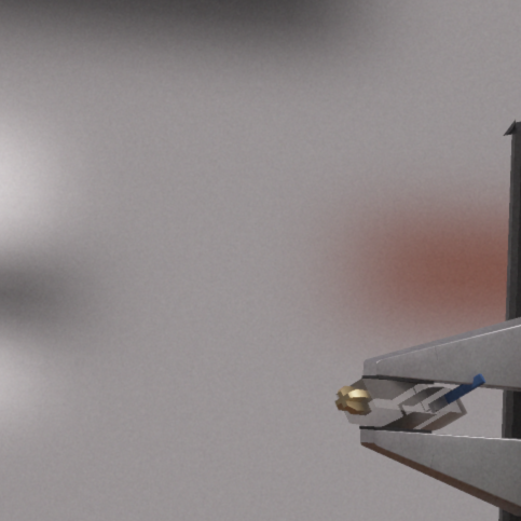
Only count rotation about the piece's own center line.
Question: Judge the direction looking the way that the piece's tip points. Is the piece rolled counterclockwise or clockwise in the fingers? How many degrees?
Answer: 31.4 degrees clockwise
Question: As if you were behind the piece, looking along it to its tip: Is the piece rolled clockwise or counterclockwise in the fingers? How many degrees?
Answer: 31.4 degrees clockwise
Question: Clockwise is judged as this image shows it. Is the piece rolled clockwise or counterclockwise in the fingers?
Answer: counterclockwise
